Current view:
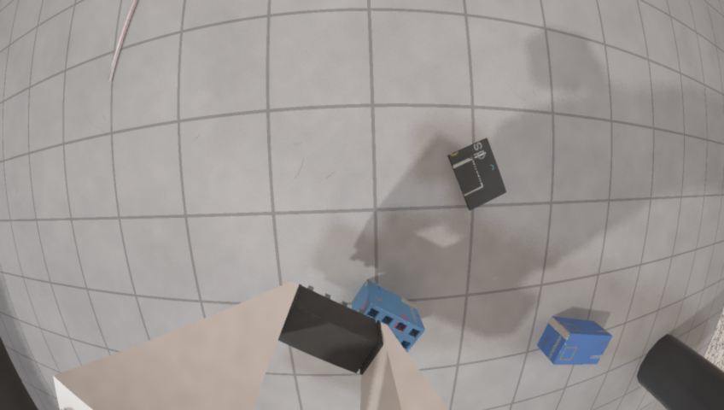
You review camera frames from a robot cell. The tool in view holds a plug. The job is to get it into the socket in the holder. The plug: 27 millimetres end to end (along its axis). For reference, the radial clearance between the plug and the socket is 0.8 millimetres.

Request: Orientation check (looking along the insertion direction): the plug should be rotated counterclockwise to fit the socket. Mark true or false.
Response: False
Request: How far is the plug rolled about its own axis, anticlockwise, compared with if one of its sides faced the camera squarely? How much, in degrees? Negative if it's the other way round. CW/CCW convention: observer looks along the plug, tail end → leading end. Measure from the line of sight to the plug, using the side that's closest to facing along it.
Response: -19
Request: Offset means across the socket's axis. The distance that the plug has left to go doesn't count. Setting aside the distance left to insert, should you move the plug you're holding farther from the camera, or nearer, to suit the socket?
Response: Farther
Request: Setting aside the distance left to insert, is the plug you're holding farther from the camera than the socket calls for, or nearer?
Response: Nearer
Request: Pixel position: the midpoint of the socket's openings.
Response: [389, 330]
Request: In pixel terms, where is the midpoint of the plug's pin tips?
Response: [331, 307]
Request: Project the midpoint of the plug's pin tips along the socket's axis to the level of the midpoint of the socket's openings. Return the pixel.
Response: [332, 299]
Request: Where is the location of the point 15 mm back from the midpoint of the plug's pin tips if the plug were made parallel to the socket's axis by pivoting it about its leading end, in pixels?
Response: [329, 325]
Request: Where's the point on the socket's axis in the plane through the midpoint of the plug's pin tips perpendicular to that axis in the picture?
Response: [391, 338]
